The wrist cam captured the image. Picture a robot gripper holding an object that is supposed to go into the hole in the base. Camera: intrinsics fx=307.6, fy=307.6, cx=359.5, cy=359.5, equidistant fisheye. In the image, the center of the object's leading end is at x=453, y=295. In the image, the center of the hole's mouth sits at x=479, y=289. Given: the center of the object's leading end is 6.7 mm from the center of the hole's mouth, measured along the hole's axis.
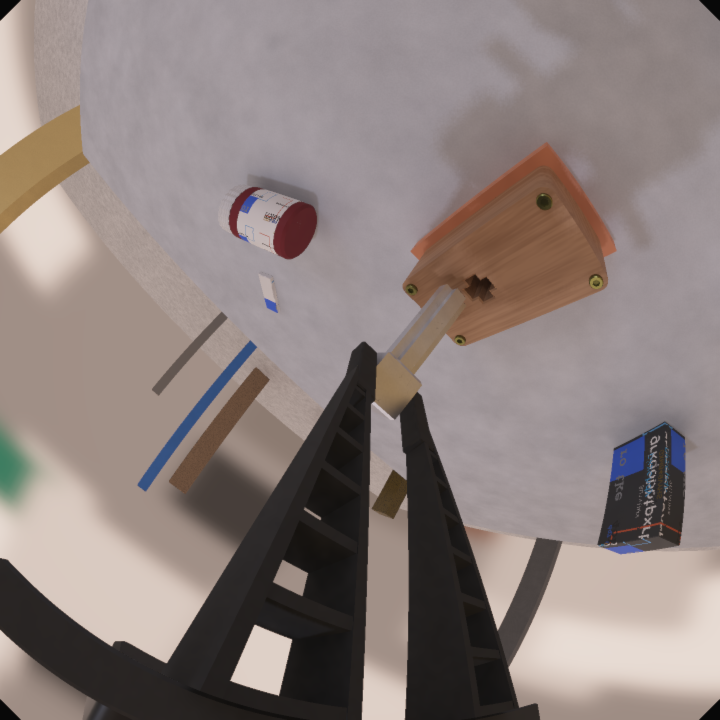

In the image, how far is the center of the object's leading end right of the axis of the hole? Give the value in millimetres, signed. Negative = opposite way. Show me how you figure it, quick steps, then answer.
Tip at x=453, y=295, hole at x=479, y=289
Gap along the axis ≈ 6.7 mm
Pushed straight in, it lands at x=457, y=287
Its miss has a component of 20.8 px left
Scale that way ≈ 2.08 px/mm
Offset = 20.8 / 2.08 = 10.0 mm
So: -10.0

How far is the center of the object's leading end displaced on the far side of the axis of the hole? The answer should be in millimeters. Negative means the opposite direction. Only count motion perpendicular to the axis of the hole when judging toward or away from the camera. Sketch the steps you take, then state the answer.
Tip at x=453, y=295, hole at x=479, y=289
Gap along the axis ≈ 6.7 mm
Pushed straight in, it lands at x=457, y=287
Its miss has a component of 7.5 px away from the camera
Scale that way ≈ 1.6 px/mm
Offset = 7.5 / 1.6 = 4.7 mm
So: 4.7

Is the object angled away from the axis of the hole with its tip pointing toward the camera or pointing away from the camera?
toward

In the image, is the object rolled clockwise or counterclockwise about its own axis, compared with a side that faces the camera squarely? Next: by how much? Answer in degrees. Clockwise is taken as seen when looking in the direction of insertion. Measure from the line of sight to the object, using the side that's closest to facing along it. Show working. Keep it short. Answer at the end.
Across its tip, its midline runs from x=443, y=284 to x=462, y=306
Square to the camera, that would run from x=441, y=286 to x=465, y=305
So it's rolled about 19° clockwise
So: clockwise, 19 deg

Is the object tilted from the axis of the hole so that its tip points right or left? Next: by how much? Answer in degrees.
right, 11 deg
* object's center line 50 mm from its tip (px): x=388, y=377
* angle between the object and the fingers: 60 deg
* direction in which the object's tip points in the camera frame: [0.64, -0.75, 0.19]
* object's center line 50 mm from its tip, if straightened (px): x=412, y=376
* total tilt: 20 deg
